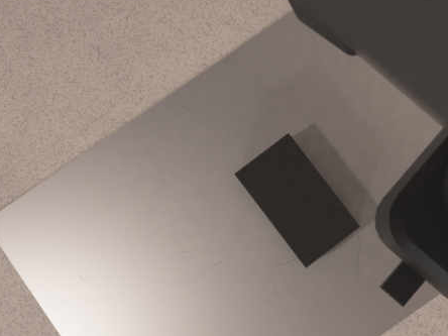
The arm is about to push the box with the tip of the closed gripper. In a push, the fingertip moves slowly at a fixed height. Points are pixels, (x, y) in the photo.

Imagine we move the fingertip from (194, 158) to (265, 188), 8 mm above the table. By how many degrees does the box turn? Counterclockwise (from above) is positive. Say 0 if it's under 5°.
0
